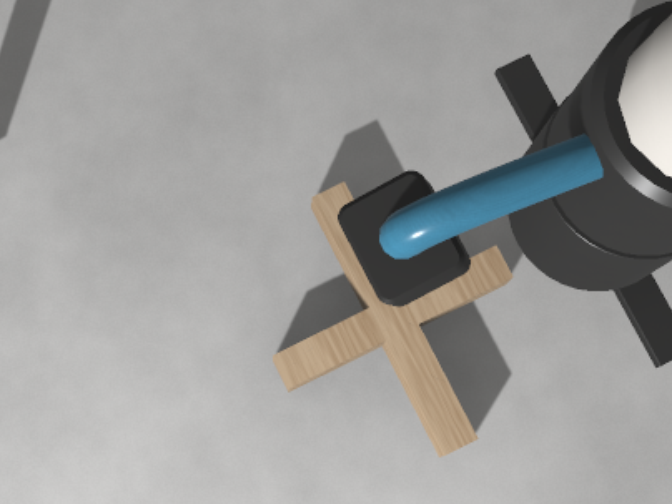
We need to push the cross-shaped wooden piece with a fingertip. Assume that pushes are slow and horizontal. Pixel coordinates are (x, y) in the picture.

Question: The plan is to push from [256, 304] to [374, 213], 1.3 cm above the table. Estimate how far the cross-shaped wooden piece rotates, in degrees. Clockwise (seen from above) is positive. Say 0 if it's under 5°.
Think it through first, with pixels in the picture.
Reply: In the picture, it goes mostly right.
The center of mass is at [391, 319].
The push's line passes above the center of mass.
Pushing right, above the center of mass, turns it clockwise.
Answer: 24
